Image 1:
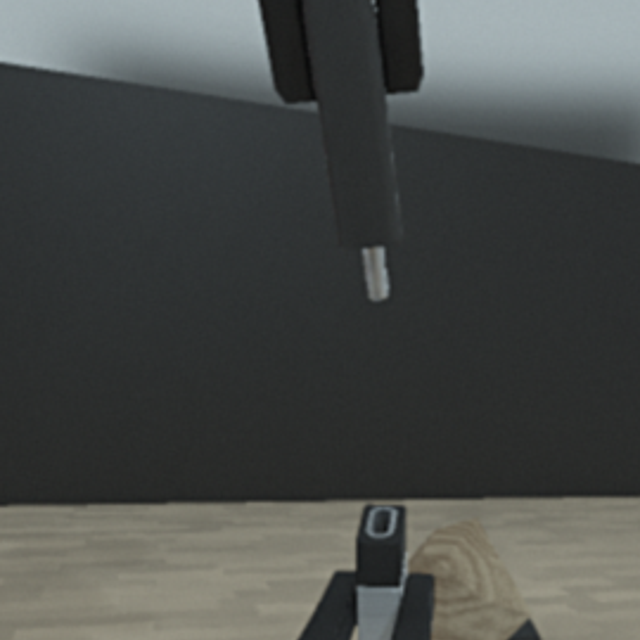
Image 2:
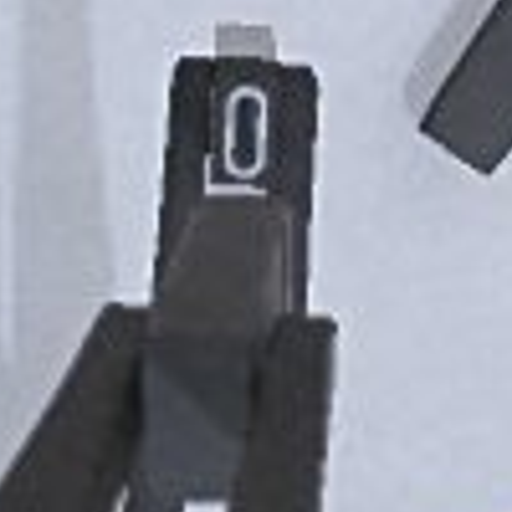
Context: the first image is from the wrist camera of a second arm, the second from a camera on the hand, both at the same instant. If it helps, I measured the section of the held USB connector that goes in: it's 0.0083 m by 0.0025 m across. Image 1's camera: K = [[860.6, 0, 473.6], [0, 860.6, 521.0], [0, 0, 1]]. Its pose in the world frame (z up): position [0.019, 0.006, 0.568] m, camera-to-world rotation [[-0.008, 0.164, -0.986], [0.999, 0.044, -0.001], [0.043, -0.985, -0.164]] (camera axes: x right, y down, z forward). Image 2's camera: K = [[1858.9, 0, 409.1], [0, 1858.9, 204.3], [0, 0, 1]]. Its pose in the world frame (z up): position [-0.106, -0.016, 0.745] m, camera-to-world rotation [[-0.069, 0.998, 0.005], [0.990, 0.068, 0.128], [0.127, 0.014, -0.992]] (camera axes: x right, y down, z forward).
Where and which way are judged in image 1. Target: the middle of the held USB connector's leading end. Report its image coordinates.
(379, 293)
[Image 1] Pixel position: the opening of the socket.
(381, 521)
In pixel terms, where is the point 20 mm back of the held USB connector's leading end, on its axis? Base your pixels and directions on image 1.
(357, 131)
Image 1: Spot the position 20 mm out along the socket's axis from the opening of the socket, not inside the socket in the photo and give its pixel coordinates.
(380, 397)
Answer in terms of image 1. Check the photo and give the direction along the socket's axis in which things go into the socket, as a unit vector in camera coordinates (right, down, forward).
[-0.04, 0.89, 0.46]
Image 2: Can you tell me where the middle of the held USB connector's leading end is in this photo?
(252, 243)
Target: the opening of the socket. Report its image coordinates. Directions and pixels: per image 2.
(245, 132)
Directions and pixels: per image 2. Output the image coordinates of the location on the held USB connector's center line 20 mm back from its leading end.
(226, 328)
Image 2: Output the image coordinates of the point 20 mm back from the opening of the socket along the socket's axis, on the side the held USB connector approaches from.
(249, 191)
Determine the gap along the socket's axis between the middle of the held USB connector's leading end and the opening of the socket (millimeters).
34.8
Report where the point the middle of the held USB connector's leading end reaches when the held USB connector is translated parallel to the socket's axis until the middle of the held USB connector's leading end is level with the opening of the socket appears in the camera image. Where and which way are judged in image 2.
(245, 132)
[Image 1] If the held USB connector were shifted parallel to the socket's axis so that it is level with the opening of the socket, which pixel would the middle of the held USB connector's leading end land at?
(381, 521)
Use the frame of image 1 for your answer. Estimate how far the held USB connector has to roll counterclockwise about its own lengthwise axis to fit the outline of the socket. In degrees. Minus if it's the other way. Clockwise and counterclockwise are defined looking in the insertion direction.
-5
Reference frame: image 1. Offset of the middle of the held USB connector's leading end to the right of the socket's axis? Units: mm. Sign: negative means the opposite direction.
0.0
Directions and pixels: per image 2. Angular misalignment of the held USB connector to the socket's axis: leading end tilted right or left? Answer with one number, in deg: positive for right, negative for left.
7
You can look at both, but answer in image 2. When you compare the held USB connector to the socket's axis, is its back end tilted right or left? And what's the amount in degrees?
7° left
